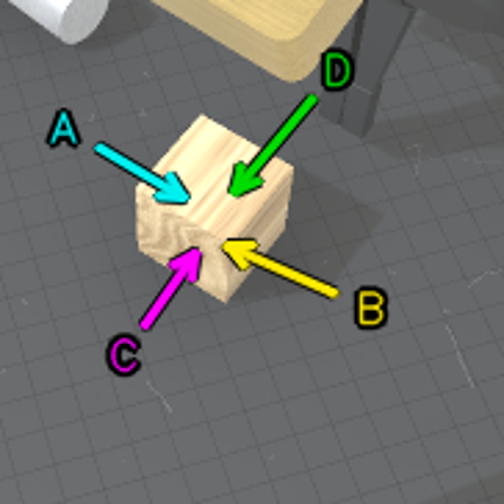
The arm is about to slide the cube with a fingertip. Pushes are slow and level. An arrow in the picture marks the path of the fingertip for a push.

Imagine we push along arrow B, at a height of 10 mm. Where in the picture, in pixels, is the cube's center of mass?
[213, 209]

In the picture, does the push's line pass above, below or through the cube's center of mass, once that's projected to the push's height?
Below it

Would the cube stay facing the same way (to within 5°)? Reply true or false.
false
